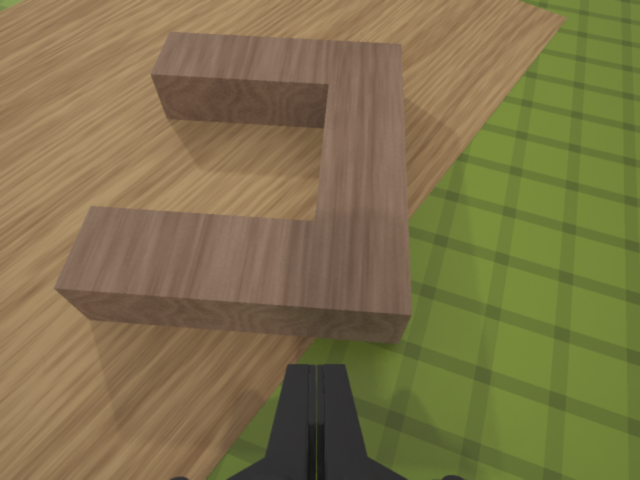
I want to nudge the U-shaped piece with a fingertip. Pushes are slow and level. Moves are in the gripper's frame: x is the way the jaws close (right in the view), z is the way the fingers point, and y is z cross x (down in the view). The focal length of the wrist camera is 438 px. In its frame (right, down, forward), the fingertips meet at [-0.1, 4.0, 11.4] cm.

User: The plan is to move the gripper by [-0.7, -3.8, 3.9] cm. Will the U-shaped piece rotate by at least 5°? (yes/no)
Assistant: no

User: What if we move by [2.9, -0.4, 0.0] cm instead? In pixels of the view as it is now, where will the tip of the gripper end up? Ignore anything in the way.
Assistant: [428, 376]

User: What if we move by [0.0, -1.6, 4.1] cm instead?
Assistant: [316, 281]

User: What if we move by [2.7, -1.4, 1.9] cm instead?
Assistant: [406, 313]
